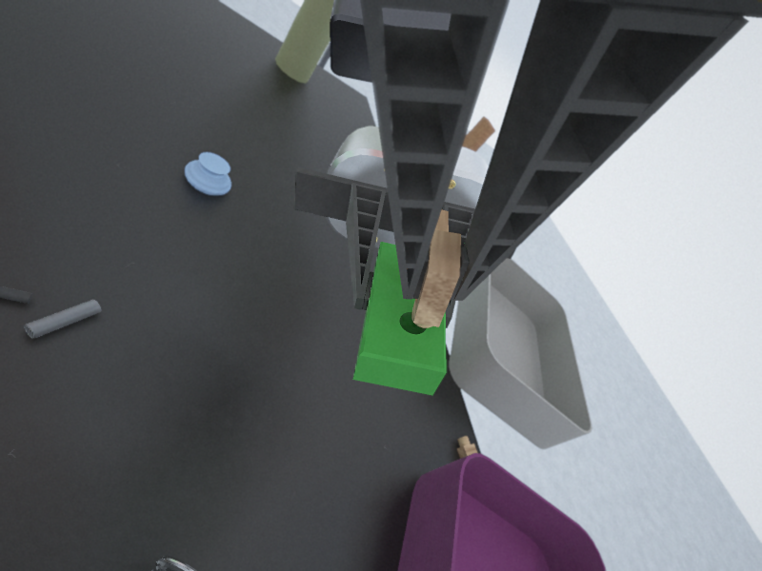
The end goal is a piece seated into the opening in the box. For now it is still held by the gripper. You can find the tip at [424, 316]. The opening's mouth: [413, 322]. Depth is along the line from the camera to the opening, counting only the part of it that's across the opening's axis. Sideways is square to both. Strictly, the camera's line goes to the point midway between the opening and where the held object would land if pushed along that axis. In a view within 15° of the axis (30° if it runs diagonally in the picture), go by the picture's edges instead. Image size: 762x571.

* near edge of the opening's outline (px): [409, 332]
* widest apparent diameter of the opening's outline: 28 px
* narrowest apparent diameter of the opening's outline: 21 px
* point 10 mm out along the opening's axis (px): [420, 304]
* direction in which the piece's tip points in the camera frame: [-0.08, 0.58, 0.81]
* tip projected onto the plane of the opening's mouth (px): [422, 320]
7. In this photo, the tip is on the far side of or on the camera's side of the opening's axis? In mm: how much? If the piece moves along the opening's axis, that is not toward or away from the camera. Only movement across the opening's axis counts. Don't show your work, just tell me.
far side, 2.9 mm
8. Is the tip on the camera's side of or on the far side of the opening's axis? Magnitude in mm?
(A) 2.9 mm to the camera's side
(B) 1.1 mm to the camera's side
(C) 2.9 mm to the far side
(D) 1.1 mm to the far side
C
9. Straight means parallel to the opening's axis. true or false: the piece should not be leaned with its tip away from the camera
true
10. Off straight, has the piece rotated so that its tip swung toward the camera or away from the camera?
Away from the camera
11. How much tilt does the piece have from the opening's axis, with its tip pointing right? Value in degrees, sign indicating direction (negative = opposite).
+3
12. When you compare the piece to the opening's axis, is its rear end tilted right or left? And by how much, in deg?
left, 3°
